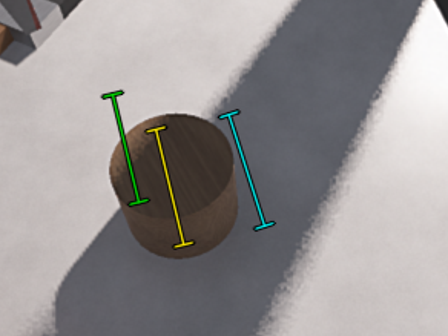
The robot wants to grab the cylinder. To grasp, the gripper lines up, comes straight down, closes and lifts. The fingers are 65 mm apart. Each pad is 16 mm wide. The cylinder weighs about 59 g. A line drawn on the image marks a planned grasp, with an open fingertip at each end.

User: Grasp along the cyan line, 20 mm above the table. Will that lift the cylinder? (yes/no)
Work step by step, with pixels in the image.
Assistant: Open fingertips: (228, 114) and (264, 225)
Way in: clear.
The fingers overlap it by 22 mm from their tips.
They meet a corner or a slope.
That's too steep for friction to hold.
Answer: no
